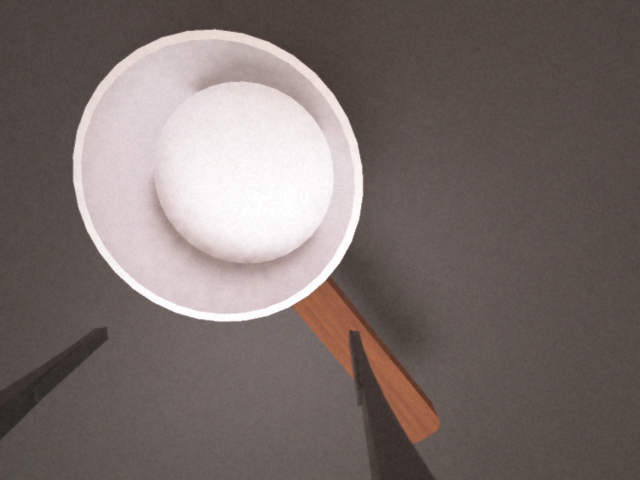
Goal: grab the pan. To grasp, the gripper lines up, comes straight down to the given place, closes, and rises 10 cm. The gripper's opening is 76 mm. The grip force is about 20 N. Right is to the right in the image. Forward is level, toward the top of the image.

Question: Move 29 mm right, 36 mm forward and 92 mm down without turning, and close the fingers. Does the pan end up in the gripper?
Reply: Yes

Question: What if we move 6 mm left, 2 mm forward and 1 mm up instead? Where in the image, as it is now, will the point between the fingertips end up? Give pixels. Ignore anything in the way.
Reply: (206, 329)
